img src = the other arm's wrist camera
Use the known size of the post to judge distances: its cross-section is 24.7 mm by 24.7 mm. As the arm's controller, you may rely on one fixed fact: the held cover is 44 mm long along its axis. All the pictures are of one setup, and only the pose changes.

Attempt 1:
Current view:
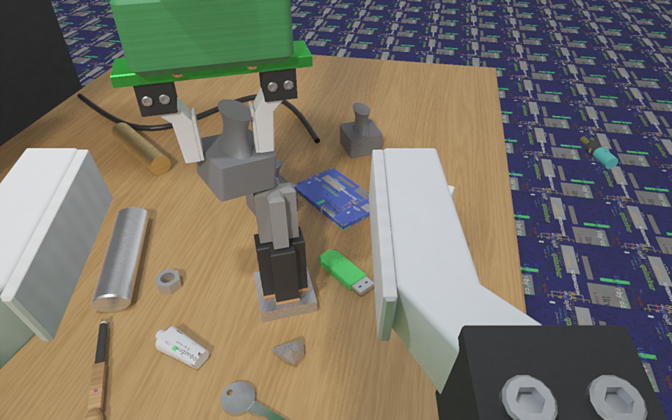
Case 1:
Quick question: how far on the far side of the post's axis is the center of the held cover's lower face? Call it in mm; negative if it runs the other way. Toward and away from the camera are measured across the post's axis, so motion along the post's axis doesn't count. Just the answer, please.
5.5
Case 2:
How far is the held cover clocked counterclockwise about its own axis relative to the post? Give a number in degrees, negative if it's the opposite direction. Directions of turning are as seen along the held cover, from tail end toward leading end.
20.8
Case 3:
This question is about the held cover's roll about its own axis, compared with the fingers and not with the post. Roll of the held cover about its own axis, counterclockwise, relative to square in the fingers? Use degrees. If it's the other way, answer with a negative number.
20.8
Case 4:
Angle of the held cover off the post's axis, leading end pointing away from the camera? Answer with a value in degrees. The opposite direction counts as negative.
-0.9
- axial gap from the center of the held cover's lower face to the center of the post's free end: 5.5 mm

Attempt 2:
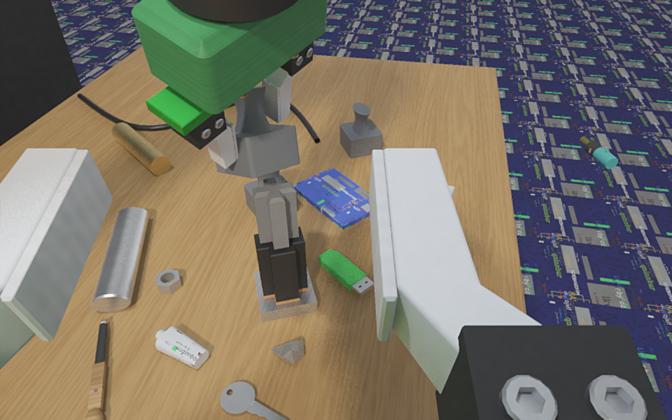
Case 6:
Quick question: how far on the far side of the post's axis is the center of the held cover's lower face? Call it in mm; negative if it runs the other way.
-2.0
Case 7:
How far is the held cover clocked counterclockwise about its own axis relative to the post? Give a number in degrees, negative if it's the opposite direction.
33.6
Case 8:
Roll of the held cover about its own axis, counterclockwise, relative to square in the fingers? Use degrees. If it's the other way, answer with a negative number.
2.1
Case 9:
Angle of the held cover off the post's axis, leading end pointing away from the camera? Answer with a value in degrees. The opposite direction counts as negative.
-20.6
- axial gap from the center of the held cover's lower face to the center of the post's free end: 16.4 mm

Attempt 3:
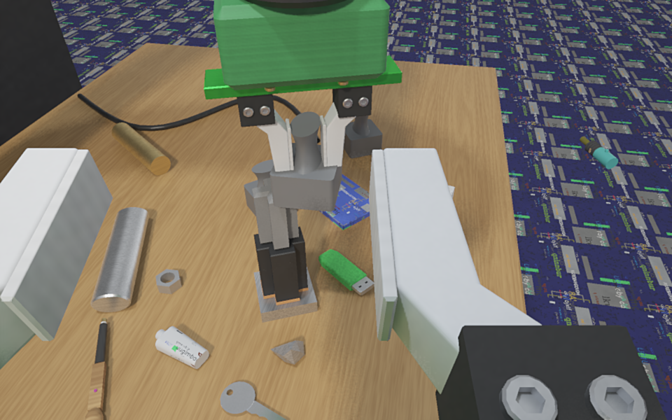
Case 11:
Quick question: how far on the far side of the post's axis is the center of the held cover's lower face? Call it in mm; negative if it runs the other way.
-6.6
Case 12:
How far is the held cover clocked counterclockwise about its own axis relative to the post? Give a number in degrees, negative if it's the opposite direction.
-23.3
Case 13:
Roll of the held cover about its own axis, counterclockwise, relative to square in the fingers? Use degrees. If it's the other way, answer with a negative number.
-19.0
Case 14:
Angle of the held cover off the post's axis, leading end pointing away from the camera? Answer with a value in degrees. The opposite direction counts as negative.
-0.1
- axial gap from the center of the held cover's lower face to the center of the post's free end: 0.2 mm

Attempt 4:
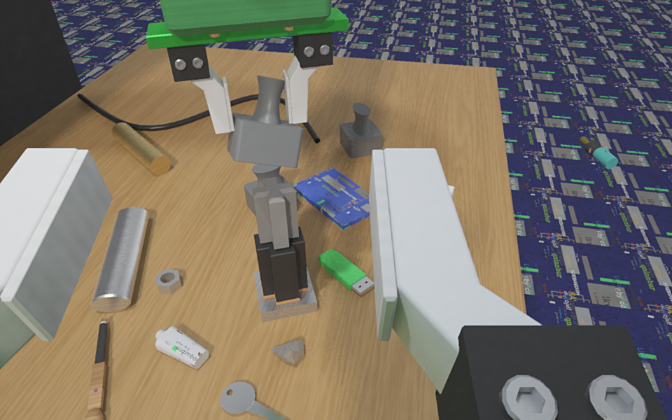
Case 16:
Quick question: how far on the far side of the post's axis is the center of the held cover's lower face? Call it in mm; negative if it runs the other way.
0.0
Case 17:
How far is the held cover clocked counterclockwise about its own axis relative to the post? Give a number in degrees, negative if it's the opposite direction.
2.3
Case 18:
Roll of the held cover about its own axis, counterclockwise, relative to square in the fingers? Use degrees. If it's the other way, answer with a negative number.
5.3
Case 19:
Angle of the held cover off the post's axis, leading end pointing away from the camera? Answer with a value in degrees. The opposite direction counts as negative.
-21.9
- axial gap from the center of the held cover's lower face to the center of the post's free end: 21.1 mm

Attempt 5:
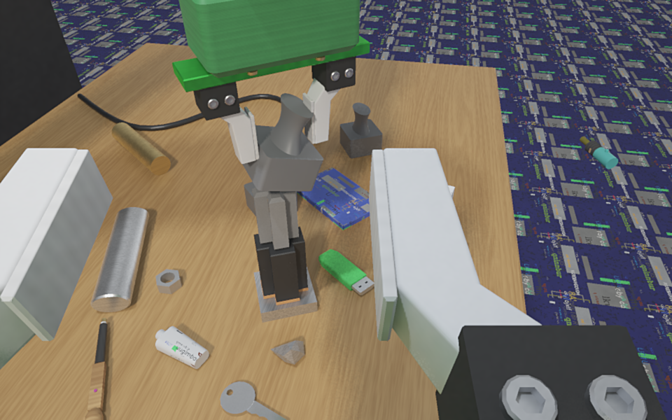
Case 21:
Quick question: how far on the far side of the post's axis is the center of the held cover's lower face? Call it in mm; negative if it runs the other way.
0.3
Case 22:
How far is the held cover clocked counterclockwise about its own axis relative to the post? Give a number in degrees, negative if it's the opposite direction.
13.0
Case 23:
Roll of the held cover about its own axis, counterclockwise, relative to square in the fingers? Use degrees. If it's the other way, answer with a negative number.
-0.8
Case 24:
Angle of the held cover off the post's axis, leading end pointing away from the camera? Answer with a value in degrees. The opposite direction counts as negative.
-2.3
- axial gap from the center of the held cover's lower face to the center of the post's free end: 9.4 mm

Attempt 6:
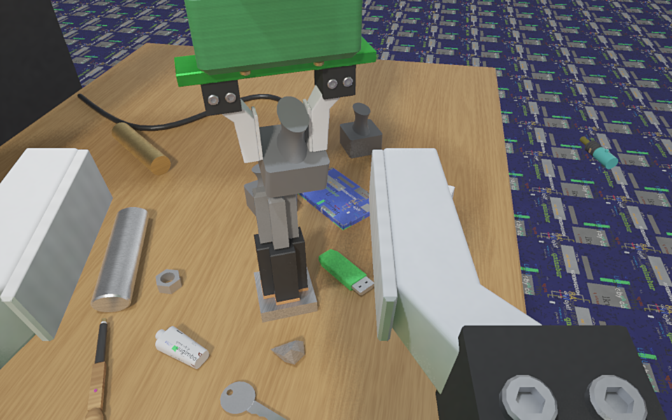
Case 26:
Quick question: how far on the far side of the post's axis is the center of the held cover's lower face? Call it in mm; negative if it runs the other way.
1.4
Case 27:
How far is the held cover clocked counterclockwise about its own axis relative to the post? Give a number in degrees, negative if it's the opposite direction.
2.2
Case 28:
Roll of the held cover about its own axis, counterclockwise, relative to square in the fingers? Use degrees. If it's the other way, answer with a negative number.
-0.2
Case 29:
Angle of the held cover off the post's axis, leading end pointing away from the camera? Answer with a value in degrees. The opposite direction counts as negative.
14.4
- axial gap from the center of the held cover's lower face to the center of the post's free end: 9.6 mm

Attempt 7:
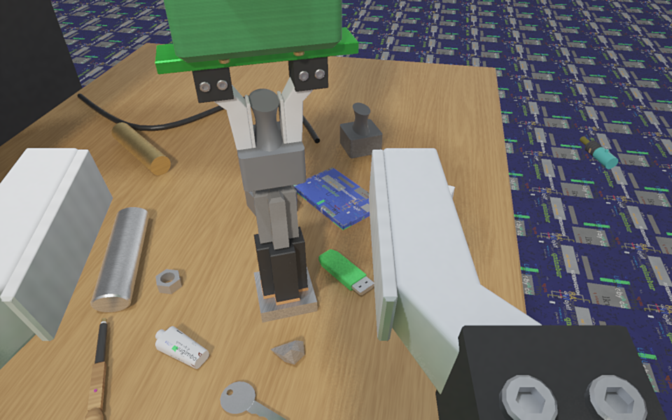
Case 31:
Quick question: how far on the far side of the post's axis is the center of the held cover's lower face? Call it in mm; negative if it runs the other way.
0.0
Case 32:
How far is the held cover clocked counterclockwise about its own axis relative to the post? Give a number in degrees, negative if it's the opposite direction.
0.0
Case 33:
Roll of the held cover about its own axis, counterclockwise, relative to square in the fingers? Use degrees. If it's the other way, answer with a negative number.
0.0
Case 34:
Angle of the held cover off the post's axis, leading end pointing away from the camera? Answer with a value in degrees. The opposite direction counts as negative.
0.0
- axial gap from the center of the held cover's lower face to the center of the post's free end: 12.2 mm

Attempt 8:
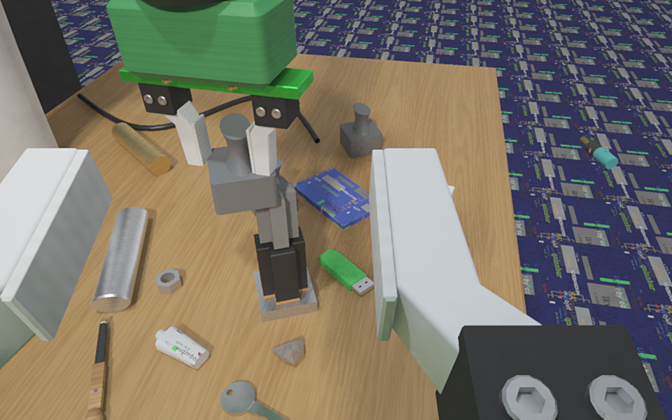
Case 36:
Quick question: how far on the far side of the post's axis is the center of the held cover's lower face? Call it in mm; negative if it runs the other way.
-2.3
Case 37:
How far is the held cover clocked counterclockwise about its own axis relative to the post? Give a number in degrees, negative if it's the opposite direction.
0.5
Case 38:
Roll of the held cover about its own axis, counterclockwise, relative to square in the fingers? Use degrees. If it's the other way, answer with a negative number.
31.4
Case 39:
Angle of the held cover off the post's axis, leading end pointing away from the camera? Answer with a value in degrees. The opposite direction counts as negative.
1.9
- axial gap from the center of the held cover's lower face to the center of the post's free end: 1.0 mm
